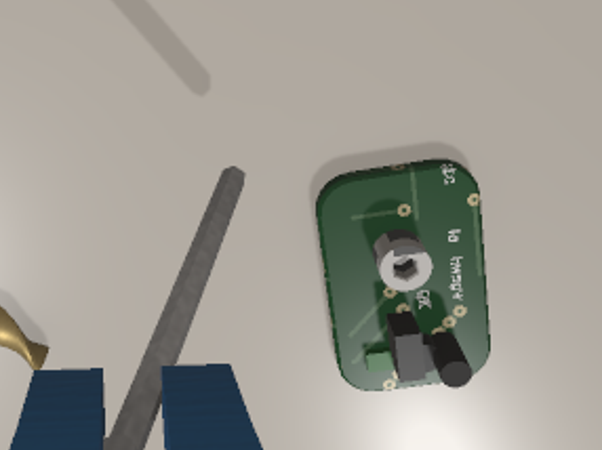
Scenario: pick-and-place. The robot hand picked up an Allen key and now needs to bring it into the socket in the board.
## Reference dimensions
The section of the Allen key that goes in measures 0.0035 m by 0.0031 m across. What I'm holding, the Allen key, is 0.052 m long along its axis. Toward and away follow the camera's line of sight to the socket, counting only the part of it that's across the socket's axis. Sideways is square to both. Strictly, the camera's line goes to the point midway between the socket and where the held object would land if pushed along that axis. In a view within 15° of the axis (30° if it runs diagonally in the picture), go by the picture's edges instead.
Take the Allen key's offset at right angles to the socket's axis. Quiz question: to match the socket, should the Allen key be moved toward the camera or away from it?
Away from it
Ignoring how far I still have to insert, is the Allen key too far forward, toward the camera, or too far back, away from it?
It's too far forward.
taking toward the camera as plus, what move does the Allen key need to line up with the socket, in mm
-23.2 mm
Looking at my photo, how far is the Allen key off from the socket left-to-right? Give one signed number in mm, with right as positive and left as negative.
-18.8 mm
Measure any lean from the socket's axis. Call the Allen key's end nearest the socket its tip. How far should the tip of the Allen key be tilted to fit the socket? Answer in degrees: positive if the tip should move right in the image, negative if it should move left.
-17°
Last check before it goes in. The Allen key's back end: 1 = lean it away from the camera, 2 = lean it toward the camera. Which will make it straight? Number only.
2
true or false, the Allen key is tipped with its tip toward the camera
true
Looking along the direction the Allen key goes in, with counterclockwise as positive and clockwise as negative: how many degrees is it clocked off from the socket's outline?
-9°
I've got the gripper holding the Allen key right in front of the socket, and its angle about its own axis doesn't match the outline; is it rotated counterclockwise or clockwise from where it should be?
It's rotated 9° clockwise from where it should be.
